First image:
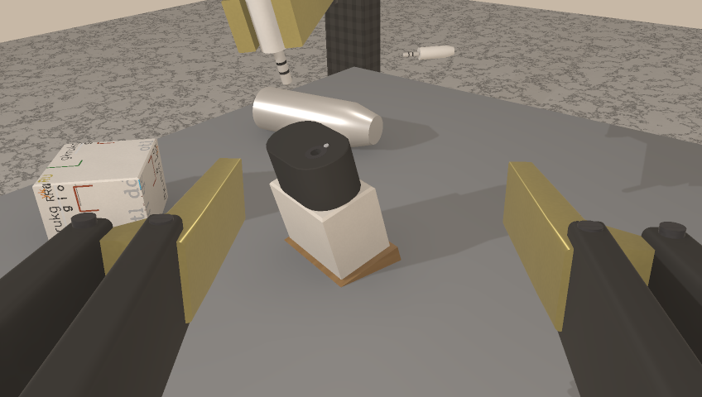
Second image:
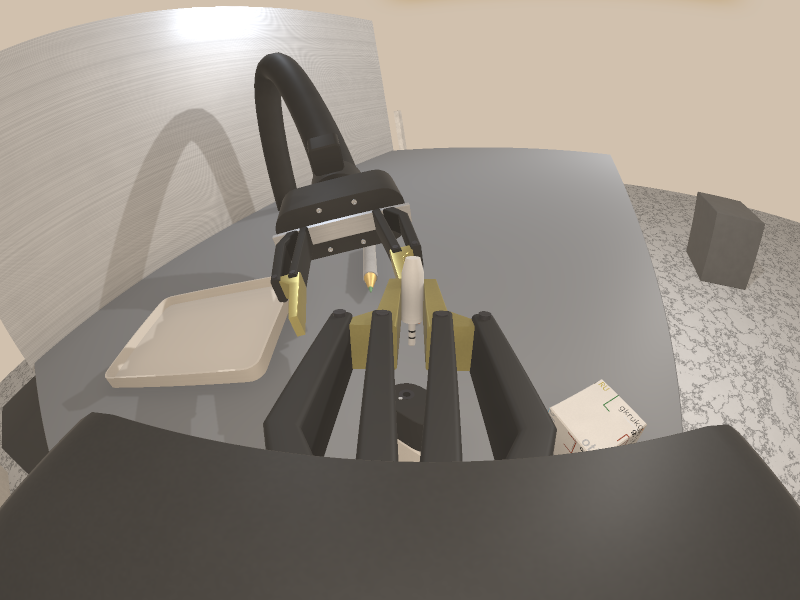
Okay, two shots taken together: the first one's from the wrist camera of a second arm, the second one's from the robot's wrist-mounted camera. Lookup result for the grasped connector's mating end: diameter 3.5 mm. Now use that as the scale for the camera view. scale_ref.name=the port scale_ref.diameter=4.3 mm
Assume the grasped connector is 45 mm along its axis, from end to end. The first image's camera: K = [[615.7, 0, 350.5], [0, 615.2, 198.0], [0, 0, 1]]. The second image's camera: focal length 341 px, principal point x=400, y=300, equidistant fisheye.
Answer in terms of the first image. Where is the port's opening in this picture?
x=315, y=152
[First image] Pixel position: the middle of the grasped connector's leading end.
x=287, y=83
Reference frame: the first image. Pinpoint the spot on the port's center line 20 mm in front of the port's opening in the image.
x=301, y=106
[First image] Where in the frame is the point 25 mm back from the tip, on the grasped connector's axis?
x=266, y=14
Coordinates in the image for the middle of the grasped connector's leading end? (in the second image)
x=411, y=344
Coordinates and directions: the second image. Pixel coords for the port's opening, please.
x=406, y=394
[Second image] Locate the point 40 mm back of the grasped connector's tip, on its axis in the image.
x=412, y=267
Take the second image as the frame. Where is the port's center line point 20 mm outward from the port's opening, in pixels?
x=407, y=363
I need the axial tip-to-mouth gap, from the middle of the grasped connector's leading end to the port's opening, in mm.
30 mm
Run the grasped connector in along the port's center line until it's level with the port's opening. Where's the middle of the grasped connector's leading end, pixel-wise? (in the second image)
x=409, y=392
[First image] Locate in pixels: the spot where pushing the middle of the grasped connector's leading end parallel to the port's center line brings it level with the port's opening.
x=310, y=155
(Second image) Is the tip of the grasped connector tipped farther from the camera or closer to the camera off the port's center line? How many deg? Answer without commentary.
closer, 1 degree
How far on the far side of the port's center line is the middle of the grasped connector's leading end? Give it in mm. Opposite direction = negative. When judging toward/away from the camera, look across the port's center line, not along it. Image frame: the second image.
2
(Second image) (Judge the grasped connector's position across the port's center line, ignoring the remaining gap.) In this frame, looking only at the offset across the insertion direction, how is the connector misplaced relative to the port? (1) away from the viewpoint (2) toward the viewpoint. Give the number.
1
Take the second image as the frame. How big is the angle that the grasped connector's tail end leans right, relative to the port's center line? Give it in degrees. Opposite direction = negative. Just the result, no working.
-1
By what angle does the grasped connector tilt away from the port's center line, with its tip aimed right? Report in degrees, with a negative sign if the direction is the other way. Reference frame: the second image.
1
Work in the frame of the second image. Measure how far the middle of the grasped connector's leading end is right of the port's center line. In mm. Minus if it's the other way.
2
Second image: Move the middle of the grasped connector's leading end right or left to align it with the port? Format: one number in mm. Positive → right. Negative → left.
-2
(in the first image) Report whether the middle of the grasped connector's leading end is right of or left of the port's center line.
left
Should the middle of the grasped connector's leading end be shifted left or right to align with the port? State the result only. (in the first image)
right
